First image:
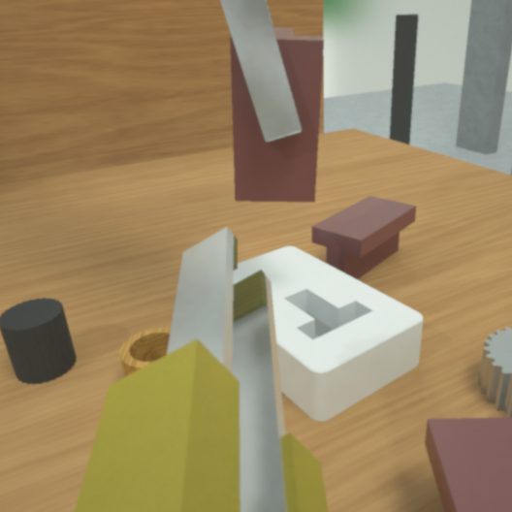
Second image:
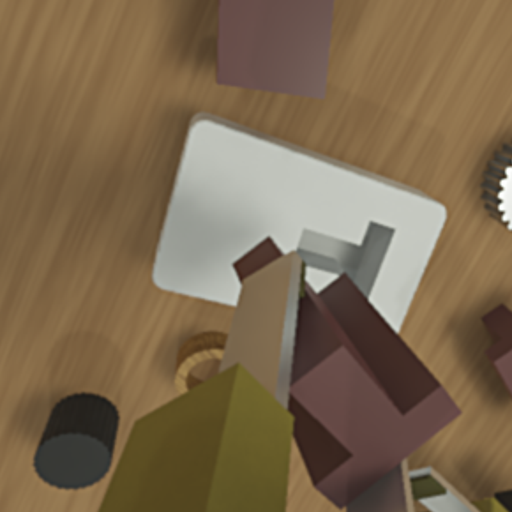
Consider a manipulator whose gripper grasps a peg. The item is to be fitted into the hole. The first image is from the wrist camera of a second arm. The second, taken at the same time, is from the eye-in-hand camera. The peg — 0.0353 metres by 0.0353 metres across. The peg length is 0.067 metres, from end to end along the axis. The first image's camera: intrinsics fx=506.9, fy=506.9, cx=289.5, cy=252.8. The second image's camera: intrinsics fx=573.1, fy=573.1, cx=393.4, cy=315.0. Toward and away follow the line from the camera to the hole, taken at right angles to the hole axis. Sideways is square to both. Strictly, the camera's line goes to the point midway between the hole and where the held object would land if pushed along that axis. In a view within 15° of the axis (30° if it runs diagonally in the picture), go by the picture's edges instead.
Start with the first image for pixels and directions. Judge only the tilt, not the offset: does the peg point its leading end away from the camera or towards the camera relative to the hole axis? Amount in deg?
Away, 5°
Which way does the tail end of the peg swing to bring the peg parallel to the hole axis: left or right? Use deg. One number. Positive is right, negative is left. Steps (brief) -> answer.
Leading end at (274, 186)
50 mm back along its center line: (276, 76)
If it were straight, that would be at (269, 74)
The difference has a component of 7.2 px right
At about 2.35 px/mm, that's 7.2 / 2.35 = 3.1 mm
Its tail end leans asin(3.1 / 50) = 4° that way, so its leading end points left
=> -4
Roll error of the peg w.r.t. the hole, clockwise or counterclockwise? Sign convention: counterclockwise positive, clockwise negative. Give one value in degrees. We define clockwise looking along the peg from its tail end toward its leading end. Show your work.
Across its leading end, its midline runs from (237, 185) to (312, 186)
Matched to the hole, that would run from (243, 194) to (304, 178)
So it's rolled about 35° clockwise
=> -35
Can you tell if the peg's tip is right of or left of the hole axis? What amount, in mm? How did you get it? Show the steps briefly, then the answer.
Leading end at (274, 186), hole at (318, 308)
Gap along the axis ≈ 53.6 mm
Pushed straight in, it lands at (279, 285)
Its miss has a component of 37.9 px left
Scale that way ≈ 2.01 px/mm
Offset = 37.9 / 2.01 = 18.9 mm
=> Left, 18.9 mm
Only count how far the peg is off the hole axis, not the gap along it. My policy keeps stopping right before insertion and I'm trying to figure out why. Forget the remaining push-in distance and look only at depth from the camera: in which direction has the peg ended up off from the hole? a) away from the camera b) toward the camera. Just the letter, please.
a
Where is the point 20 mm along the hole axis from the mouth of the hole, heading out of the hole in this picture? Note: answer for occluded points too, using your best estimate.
(318, 270)
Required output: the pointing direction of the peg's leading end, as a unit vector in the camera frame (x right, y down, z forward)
[-0.03, 0.86, 0.51]
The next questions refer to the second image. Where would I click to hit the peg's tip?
(286, 291)
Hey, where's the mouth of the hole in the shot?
(340, 257)
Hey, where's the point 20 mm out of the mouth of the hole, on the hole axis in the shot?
(351, 274)
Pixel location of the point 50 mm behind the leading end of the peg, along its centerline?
(337, 376)
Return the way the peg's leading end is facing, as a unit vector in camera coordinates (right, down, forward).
[-0.39, -0.43, 0.81]
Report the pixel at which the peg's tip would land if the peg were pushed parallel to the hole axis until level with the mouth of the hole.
(267, 239)
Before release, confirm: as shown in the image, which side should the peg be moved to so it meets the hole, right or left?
Right
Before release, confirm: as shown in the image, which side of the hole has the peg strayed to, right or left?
Left
